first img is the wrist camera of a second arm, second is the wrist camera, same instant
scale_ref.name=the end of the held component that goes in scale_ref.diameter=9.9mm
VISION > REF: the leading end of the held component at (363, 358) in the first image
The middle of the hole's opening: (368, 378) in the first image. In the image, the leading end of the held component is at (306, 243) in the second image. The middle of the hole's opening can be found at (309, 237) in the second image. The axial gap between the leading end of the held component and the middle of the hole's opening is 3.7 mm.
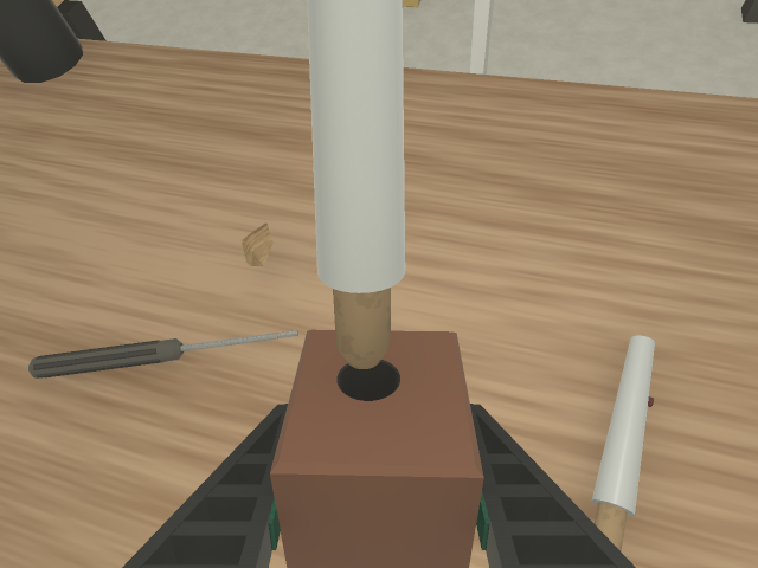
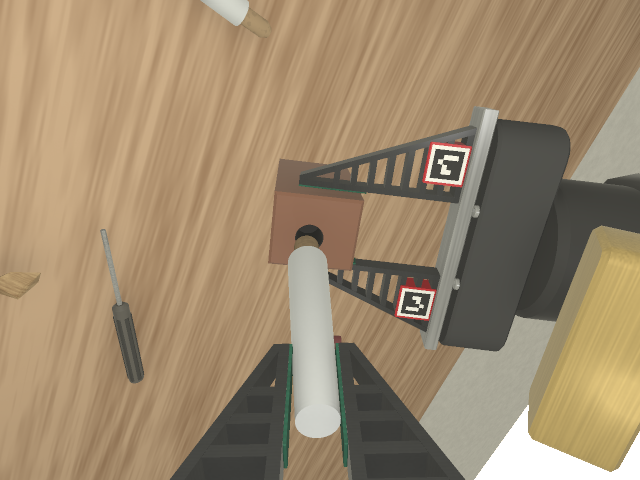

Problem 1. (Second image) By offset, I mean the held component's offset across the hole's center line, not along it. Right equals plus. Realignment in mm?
1.5 mm
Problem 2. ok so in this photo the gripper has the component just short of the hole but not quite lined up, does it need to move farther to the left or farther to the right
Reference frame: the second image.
farther to the right
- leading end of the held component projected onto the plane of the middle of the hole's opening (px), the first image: (364, 373)
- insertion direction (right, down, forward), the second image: [-0.06, -0.40, 0.92]
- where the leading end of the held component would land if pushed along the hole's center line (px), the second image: (305, 239)
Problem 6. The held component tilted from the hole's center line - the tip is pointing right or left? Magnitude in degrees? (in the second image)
0°
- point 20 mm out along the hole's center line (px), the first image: (367, 287)
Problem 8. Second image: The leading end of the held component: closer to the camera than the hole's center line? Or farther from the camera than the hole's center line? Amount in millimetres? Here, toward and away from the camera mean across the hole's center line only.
farther, 0.7 mm
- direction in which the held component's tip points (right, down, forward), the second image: [-0.06, -0.40, 0.92]
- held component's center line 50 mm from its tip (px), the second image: (310, 310)
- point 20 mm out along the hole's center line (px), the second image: (311, 258)
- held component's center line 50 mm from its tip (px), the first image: (356, 66)
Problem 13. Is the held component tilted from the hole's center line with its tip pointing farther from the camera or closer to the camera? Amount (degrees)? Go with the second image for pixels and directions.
0°
